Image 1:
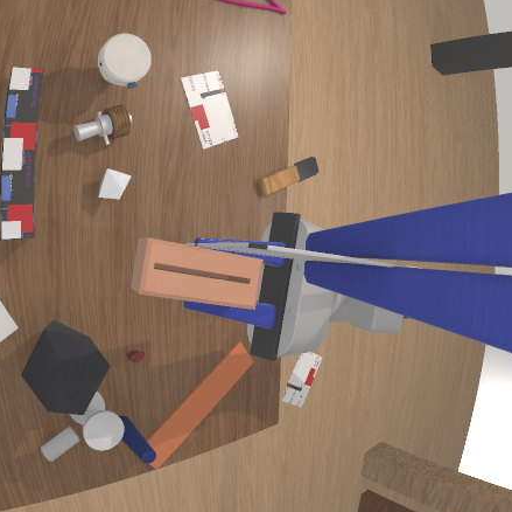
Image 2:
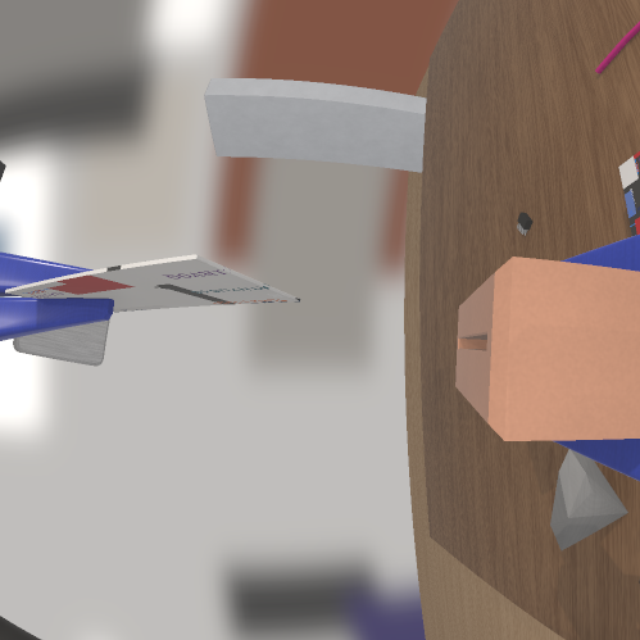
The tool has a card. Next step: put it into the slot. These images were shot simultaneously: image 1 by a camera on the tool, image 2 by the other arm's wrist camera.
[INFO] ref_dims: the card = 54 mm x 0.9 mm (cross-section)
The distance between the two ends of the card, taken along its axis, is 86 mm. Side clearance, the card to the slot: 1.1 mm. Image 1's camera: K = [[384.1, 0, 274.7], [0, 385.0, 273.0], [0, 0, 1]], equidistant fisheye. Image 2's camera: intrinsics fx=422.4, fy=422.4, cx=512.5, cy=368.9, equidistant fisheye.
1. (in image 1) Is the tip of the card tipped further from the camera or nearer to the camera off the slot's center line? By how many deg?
7.6° further
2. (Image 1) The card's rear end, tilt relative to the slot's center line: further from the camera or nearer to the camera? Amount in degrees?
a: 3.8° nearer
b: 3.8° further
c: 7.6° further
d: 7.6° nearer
d
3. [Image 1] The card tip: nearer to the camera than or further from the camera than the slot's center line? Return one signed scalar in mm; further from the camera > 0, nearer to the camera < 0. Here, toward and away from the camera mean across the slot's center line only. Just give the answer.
0.7
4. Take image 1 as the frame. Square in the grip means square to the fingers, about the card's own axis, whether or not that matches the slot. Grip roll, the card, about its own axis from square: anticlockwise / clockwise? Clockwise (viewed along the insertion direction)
clockwise
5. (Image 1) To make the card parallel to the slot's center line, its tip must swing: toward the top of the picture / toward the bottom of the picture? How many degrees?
1.3° down
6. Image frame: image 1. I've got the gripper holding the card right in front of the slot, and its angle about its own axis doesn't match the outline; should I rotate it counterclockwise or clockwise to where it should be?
Rotate it 3.4° clockwise.
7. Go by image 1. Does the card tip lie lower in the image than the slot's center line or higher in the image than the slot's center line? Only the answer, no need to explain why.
higher
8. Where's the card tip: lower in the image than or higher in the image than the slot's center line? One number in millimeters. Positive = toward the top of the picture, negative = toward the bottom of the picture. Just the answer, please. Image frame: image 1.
12.9
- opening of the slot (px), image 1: [204, 274]
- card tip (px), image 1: [249, 252]
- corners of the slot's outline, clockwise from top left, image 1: [155, 263], [250, 279], [249, 284], [154, 268]
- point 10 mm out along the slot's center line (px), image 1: [210, 275]
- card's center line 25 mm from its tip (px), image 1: [270, 253]
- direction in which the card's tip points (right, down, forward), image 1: [-0.36, -0.07, 0.93]
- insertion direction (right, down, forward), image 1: [-0.48, -0.07, 0.87]
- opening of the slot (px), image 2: [468, 343]
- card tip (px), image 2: [259, 283]
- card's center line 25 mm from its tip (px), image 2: [184, 288]
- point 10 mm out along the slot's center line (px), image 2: [427, 341]
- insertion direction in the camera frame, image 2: [0.97, 0.03, 0.22]
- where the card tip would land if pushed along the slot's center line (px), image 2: [471, 289]
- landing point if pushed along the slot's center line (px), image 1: [208, 250]
